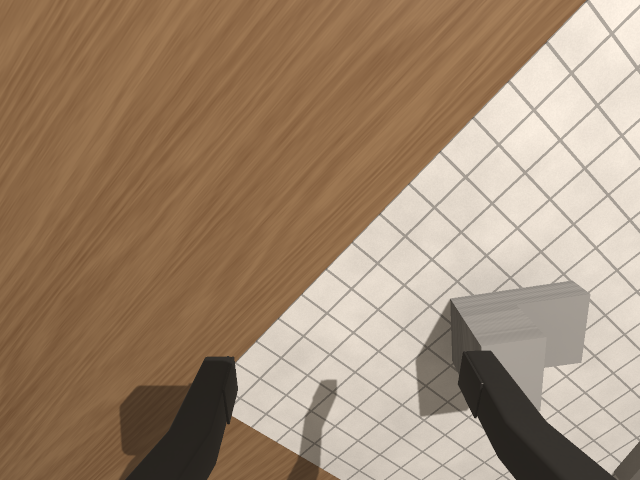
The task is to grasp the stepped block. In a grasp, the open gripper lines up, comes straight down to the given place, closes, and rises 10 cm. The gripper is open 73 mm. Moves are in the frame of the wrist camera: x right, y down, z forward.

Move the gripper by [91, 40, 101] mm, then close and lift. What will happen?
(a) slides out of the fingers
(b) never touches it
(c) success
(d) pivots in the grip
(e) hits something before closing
c

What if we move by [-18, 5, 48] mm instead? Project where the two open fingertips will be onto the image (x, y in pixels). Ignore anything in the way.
[219, 347] and [380, 343]

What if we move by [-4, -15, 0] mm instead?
[223, 325] and [447, 321]

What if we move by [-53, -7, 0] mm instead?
[73, 351] and [298, 346]

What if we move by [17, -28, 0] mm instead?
[288, 288] and [511, 283]

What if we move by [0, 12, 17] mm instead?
[246, 389] and [443, 385]

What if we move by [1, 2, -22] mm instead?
[221, 410] and [493, 403]

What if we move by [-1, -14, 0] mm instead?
[233, 330] and [457, 325]

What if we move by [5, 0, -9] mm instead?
[247, 383] and [488, 377]
